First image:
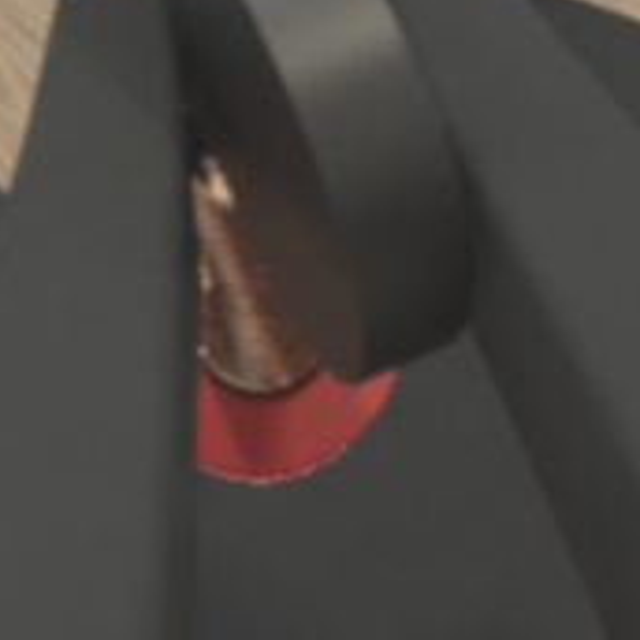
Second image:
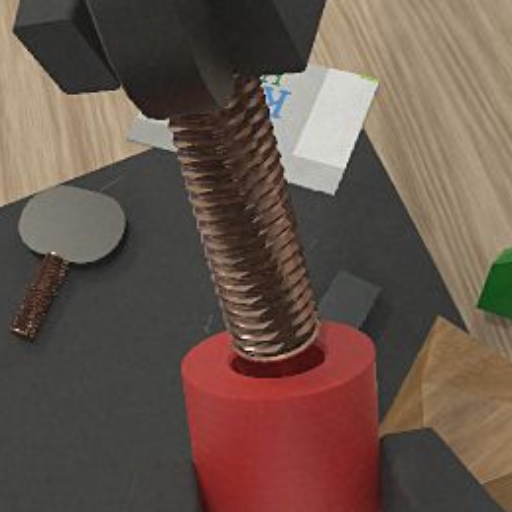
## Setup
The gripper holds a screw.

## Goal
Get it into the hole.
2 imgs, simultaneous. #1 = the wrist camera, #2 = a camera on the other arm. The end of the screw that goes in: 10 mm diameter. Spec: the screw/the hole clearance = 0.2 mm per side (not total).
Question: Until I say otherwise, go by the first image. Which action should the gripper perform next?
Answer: Tilt the screw's rear end 15° down in the image, pivoting on its tip. Then push it straight in.
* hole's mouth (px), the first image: (263, 334)
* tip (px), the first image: (263, 332)
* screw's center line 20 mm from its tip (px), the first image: (259, 220)
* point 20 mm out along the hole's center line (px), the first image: (262, 301)
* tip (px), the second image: (276, 336)
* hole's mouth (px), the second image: (277, 356)
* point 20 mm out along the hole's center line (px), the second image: (259, 177)
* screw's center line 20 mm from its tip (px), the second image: (234, 175)
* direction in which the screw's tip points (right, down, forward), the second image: [0.29, 0.86, 0.43]
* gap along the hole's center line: 2.3 mm
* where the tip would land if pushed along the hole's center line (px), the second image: (278, 355)
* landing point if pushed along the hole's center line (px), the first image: (263, 335)
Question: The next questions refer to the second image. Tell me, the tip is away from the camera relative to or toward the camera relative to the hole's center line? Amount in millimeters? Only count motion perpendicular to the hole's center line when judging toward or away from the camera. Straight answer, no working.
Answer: 0.1 mm away
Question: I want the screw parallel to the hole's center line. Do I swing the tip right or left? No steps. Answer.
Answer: left
